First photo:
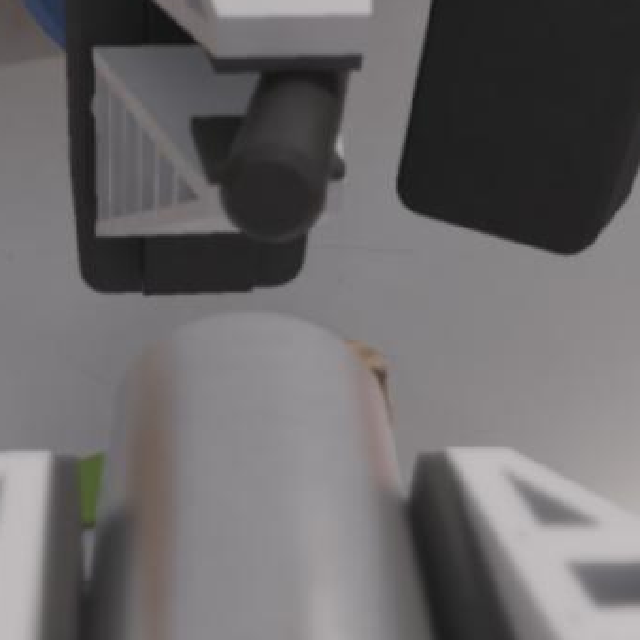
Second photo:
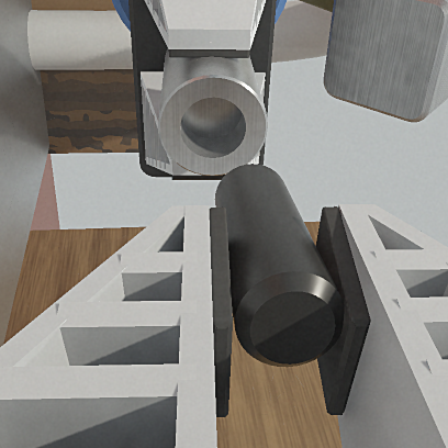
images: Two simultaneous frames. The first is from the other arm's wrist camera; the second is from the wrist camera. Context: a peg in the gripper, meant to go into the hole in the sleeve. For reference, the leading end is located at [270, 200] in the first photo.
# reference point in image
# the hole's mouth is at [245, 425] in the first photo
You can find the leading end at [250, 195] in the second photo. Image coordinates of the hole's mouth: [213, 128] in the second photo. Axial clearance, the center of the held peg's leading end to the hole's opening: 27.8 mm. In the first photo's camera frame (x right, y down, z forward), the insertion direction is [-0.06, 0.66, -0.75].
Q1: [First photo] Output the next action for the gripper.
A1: Tilt the peg's rear end 10 degrees to the left, pivoting on its leading end. Shift the peg 3.1 mm to the left and 3.6 mm away from the viewer. Then push it straight in.
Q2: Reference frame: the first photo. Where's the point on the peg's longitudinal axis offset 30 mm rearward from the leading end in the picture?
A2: [305, 76]
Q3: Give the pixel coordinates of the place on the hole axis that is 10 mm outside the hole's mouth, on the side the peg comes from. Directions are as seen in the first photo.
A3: [243, 347]
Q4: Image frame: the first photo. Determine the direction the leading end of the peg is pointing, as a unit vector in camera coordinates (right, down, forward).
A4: [-0.23, 0.65, -0.72]
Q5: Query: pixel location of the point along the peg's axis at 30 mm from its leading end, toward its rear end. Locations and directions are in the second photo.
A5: [288, 314]
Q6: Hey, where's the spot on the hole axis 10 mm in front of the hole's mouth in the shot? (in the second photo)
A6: [215, 153]
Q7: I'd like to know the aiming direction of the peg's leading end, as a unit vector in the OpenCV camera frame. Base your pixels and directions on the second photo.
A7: [-0.07, -0.37, 0.93]
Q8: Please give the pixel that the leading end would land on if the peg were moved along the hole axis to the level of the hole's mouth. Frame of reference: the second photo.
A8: [235, 115]
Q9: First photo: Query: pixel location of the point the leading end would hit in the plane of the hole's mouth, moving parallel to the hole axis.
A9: [286, 382]
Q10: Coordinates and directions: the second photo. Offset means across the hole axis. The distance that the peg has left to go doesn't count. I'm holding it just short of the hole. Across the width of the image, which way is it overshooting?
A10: To the right.
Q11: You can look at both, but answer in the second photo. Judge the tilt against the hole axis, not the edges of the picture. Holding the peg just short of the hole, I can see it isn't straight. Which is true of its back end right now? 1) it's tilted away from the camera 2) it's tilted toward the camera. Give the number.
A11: 2
